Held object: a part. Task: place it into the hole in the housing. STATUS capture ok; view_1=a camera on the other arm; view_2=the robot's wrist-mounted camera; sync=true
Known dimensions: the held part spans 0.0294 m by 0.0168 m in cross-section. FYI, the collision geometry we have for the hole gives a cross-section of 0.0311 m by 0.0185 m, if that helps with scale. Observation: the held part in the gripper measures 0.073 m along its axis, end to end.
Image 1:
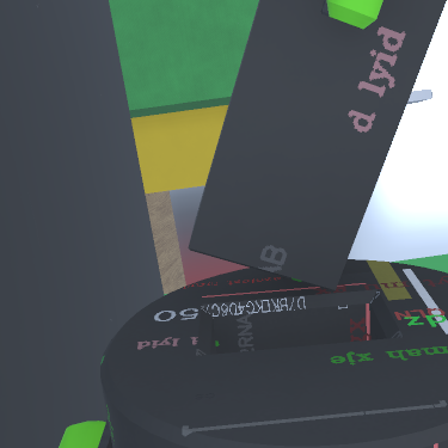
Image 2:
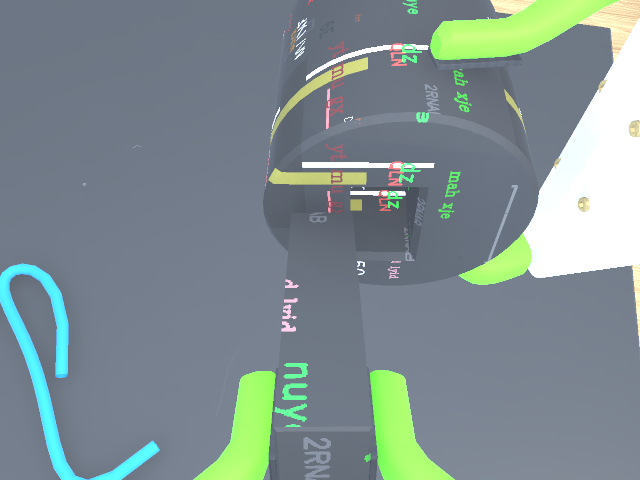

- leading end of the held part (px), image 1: (262, 256)

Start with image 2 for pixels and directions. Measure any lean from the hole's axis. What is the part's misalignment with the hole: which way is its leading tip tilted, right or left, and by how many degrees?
Left, 3 degrees

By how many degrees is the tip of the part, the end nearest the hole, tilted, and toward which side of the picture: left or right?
3° to the left
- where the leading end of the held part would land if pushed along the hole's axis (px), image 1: (264, 287)
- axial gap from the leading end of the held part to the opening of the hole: 6.8 mm
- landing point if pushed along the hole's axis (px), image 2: (322, 236)
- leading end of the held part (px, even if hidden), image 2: (322, 255)

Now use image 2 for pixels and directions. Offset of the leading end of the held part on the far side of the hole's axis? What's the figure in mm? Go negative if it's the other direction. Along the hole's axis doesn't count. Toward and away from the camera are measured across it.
4.8

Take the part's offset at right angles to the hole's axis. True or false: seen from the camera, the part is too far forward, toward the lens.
False
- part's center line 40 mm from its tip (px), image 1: (327, 60)

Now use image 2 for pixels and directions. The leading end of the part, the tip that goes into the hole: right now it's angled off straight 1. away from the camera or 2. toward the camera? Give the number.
1

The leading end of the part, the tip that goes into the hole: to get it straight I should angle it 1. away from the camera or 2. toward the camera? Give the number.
2
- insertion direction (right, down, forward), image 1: [0.04, 0.93, 0.36]
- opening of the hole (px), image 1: (295, 319)
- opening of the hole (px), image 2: (382, 227)

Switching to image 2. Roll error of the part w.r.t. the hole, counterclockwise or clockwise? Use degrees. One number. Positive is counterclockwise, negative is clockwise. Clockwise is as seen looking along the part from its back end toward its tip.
-1

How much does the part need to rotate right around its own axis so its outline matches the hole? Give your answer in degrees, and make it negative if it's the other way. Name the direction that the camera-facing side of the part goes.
-1
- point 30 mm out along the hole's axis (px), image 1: (285, 156)
